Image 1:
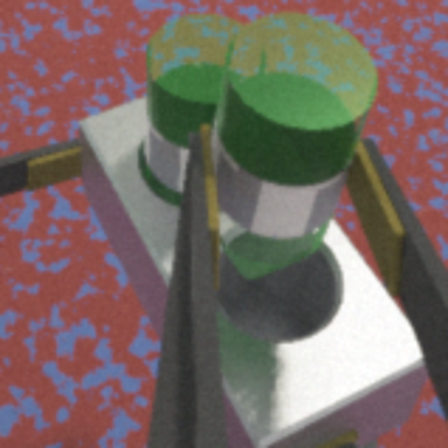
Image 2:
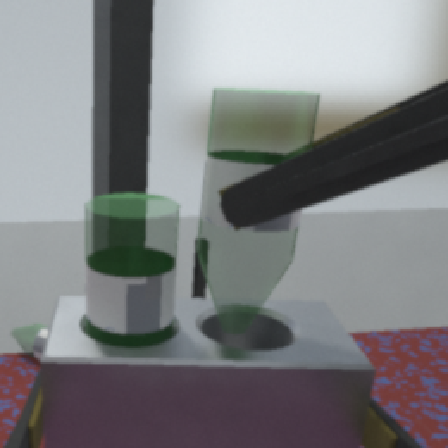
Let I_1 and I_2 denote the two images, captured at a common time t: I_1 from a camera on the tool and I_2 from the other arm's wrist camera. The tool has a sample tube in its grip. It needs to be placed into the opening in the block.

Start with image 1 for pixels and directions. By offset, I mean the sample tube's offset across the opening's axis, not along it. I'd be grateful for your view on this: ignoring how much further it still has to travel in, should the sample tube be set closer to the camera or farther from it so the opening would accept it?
closer
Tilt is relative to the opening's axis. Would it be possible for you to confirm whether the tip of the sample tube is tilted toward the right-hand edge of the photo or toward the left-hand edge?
It is tilted toward the left-hand edge.
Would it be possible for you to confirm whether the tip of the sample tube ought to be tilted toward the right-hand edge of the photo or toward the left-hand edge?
It ought to be tilted toward the right-hand edge.
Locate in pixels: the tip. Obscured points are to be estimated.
[250, 264]
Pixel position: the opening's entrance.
[275, 276]
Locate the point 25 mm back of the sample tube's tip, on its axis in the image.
[268, 194]
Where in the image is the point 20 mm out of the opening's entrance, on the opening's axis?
[285, 219]
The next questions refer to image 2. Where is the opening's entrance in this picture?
[247, 325]
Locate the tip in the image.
[233, 329]
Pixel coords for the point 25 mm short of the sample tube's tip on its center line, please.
[245, 238]
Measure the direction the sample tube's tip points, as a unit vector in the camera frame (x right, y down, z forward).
[-0.04, 0.94, 0.34]
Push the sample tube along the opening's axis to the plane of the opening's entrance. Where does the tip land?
[233, 330]
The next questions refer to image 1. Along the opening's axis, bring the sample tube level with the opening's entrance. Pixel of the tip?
[250, 265]
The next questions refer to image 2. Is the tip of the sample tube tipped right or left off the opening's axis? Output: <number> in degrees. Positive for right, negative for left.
-2
